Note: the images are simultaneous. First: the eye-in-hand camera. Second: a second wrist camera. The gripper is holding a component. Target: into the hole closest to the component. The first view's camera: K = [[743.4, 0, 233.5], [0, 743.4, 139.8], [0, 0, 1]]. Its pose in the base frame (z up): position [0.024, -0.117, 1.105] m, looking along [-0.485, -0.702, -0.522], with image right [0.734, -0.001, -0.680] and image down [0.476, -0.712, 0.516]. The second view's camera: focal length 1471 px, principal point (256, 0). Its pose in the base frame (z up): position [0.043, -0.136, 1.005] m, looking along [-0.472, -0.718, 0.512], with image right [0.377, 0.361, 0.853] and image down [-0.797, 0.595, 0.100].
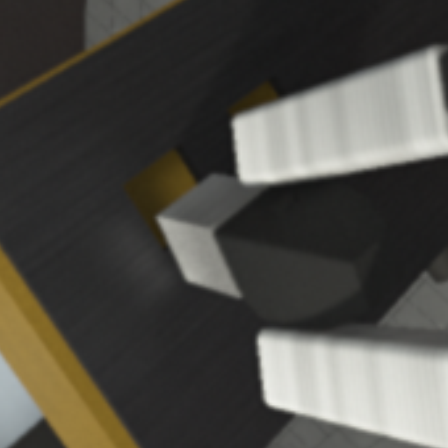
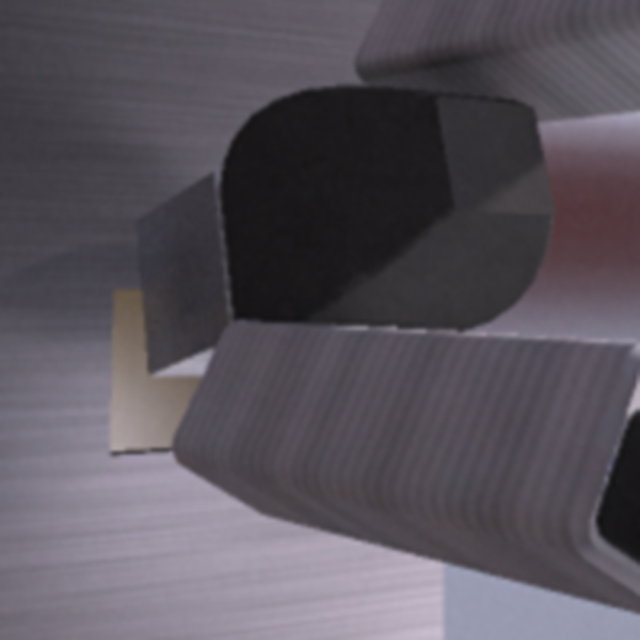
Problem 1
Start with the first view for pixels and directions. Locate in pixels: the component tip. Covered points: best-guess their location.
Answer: (197, 226)

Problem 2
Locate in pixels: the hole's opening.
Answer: (172, 196)

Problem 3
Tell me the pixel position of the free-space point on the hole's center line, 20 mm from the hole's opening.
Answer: (245, 182)

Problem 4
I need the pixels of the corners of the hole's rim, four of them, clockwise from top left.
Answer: (121, 185), (180, 143), (219, 207), (164, 252)

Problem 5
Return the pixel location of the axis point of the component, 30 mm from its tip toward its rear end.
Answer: (356, 263)

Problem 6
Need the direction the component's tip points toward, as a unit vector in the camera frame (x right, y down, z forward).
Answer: [-0.64, -0.05, 0.77]

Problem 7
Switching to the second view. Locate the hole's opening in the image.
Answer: (182, 369)

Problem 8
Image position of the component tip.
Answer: (207, 299)

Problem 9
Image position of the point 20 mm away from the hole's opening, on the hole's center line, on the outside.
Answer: (337, 387)

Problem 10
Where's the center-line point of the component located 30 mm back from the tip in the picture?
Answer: (457, 175)

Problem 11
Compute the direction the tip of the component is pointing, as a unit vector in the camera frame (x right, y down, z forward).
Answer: [-0.50, 0.39, 0.77]

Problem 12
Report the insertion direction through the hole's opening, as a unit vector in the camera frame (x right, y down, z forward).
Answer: [-0.52, 0.16, 0.84]

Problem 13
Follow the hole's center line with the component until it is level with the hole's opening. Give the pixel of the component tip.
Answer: (188, 298)

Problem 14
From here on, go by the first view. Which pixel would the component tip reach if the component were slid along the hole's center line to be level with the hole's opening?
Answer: (188, 227)

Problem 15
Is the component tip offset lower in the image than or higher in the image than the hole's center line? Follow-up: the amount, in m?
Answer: Lower, 0.005 m

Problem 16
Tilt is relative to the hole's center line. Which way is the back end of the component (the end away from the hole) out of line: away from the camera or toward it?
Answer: Away from the camera

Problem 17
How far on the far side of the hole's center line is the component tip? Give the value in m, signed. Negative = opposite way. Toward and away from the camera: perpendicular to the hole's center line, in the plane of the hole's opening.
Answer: 0.002

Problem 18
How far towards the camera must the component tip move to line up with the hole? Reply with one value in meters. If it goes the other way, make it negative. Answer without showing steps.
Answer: 0.002

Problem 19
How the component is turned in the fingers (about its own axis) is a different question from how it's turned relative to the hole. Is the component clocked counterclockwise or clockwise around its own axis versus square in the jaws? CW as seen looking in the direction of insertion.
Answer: Counterclockwise

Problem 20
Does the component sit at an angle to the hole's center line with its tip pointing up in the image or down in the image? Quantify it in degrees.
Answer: Up, 13°

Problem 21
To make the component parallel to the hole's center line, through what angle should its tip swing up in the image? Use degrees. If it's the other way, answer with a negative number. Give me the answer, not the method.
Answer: -13
